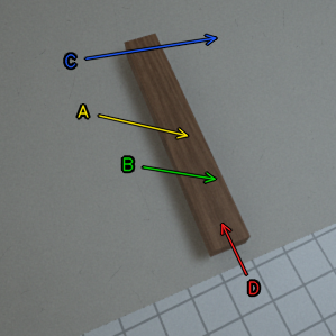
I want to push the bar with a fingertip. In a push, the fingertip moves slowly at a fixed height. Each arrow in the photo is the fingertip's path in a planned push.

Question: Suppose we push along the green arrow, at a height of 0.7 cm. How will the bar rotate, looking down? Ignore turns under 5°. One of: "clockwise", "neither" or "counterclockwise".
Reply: counterclockwise

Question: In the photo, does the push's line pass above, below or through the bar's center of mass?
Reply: Below it

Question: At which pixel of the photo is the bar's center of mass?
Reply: [180, 135]
